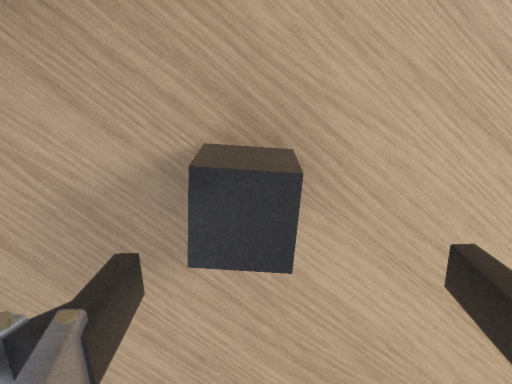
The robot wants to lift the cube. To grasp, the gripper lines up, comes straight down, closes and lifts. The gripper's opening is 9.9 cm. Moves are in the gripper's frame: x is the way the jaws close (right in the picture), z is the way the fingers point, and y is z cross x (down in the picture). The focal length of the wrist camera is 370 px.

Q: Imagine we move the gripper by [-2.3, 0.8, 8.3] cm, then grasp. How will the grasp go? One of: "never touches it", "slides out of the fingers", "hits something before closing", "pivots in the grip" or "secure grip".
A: secure grip

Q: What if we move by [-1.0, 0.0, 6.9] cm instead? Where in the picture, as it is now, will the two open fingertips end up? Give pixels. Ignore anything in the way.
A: [162, 201] and [359, 196]
